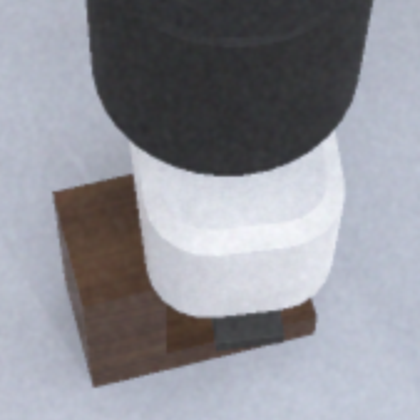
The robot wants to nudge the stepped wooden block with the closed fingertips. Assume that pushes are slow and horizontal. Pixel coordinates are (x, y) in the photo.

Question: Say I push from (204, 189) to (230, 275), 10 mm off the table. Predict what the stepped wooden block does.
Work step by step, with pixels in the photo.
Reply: In the photo, it goes mostly down.
The center of mass is at (148, 287). Projected to the push's height, it's at (149, 305).
The push's line passes right of the center of mass.
Pushing down, right of the center of mass, turns it clockwise.
Answer: It slides, and turns clockwise by about 30° (seen from above).
